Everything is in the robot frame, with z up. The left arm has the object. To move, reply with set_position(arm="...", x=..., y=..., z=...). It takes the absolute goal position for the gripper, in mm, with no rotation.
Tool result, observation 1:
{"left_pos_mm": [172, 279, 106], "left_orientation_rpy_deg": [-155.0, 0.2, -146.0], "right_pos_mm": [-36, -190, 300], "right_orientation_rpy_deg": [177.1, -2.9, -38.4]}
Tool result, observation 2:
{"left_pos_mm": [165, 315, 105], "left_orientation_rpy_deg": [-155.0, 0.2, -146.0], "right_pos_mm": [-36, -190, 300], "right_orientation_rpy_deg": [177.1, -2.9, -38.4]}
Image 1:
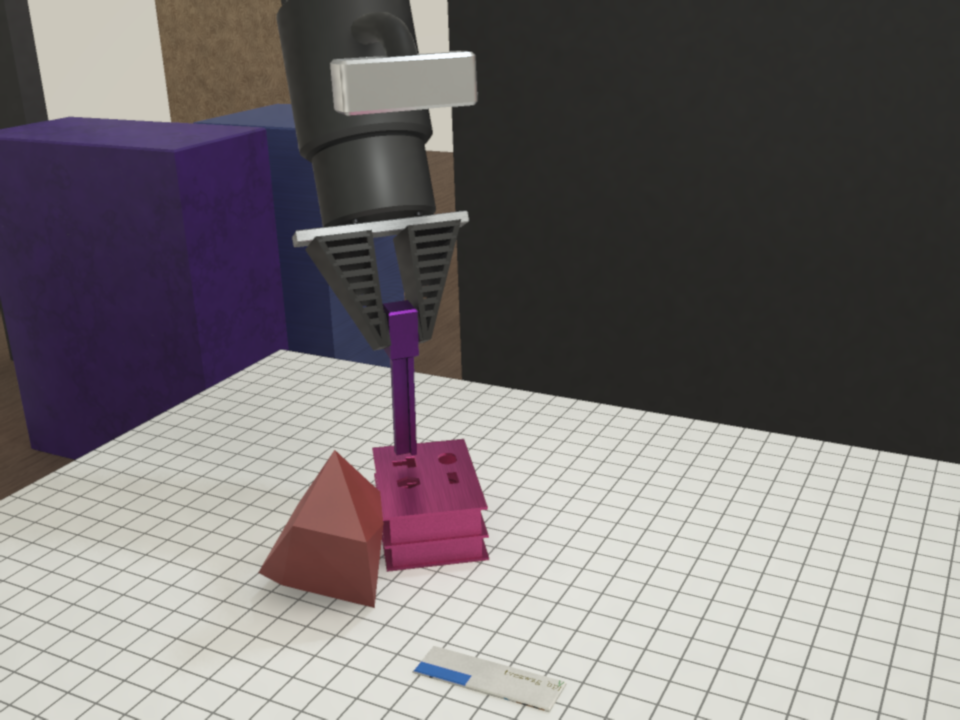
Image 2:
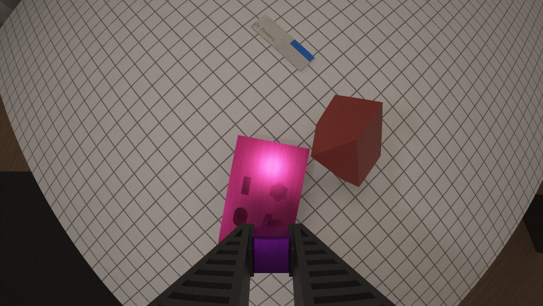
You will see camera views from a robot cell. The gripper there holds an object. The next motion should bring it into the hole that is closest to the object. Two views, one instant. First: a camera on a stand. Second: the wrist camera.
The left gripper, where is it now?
[165, 315, 105]

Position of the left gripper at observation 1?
[172, 279, 106]

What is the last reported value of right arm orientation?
[177.1, -2.9, -38.4]
